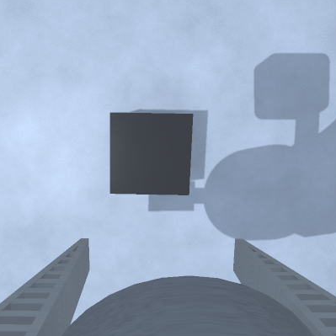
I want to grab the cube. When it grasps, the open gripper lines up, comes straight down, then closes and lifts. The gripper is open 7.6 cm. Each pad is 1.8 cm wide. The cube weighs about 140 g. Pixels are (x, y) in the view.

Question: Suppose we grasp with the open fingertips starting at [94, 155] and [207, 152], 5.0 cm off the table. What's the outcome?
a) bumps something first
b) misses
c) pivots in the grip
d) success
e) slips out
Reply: d
